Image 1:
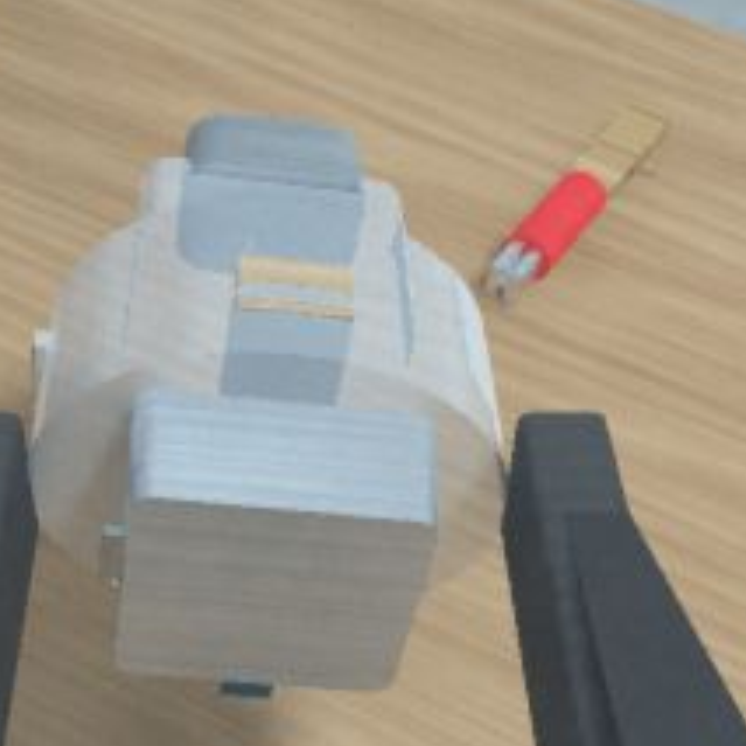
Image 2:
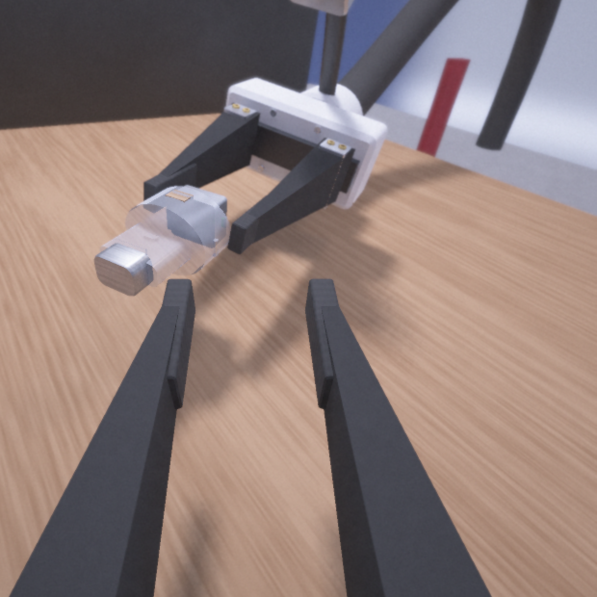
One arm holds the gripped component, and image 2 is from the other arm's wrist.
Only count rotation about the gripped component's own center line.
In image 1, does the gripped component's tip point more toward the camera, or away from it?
away

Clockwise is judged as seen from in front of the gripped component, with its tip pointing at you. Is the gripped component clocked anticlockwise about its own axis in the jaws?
yes

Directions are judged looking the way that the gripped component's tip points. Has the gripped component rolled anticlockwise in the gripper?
no

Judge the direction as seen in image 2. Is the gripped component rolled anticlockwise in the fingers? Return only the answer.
yes

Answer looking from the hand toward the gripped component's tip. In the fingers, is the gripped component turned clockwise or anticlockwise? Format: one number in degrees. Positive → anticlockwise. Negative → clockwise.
-7.6
